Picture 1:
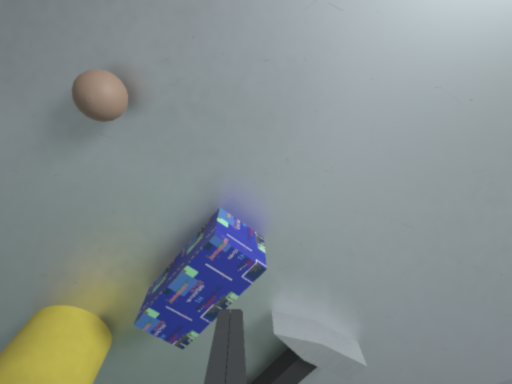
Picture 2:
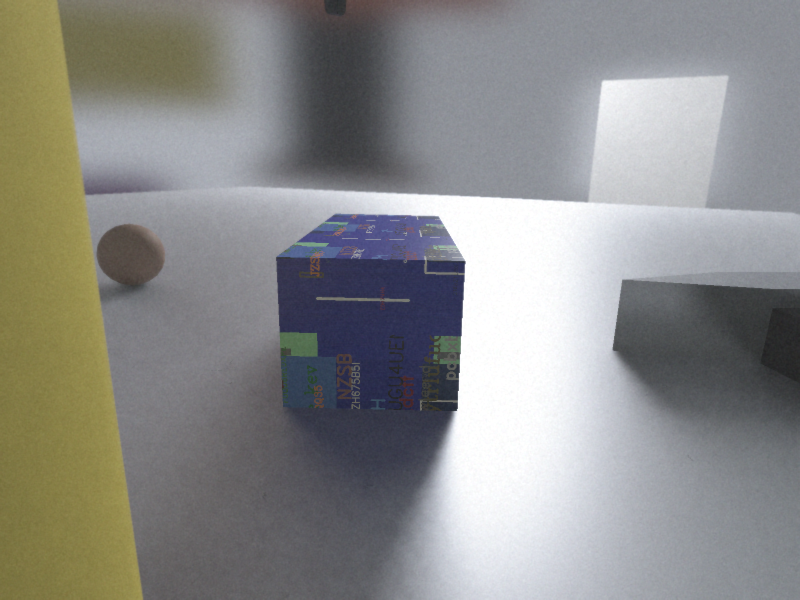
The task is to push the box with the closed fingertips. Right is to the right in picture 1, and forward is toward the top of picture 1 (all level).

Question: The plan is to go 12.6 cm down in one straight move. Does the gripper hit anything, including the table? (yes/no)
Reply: no
